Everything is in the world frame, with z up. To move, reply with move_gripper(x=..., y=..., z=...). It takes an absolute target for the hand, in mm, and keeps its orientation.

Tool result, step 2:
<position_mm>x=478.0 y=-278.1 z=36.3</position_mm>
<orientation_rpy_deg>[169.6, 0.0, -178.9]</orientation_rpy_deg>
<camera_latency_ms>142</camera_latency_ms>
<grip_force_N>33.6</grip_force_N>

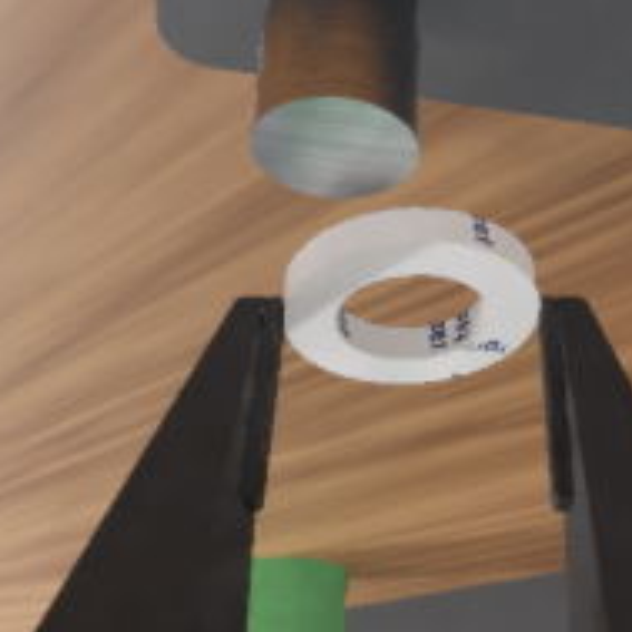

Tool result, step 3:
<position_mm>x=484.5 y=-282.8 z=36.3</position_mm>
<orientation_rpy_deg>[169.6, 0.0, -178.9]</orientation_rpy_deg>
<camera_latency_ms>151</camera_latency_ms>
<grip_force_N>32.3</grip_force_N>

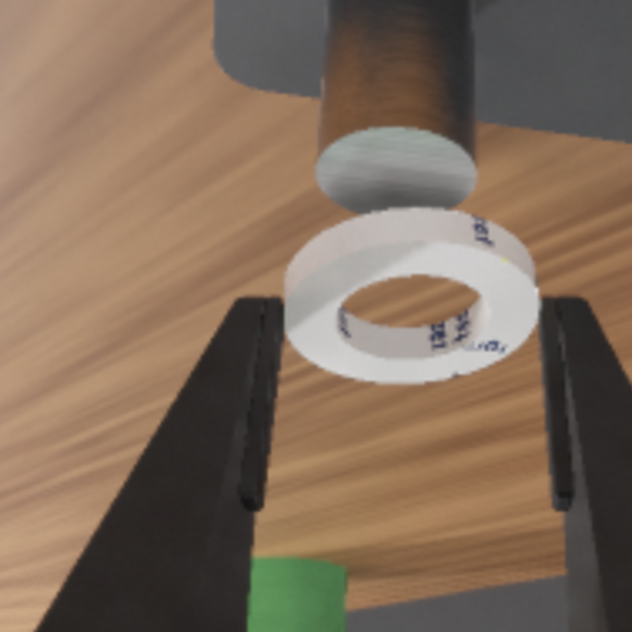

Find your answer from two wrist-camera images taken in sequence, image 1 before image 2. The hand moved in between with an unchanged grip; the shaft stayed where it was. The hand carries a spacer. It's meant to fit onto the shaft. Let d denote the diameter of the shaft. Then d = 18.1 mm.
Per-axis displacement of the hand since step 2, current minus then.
x=6.5 y=-4.7 z=0.0
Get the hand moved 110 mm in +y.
move_gripper(x=484.5, y=-172.8, z=36.3)
